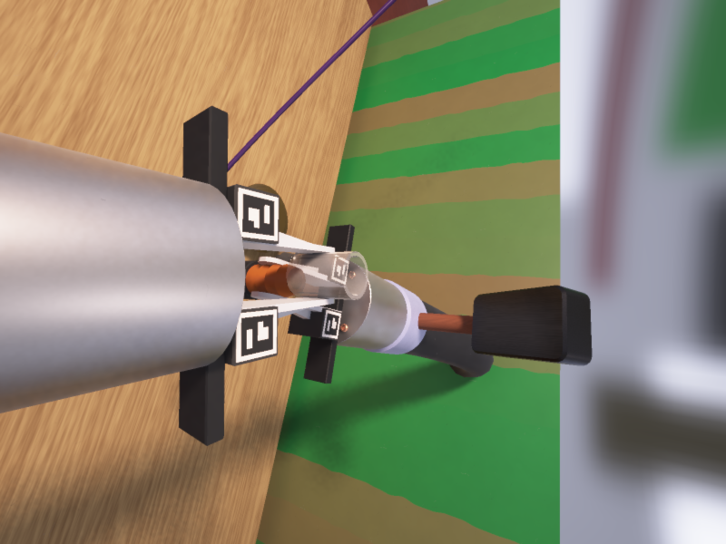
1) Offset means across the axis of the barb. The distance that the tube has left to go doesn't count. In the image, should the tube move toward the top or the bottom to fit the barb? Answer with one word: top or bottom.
bottom
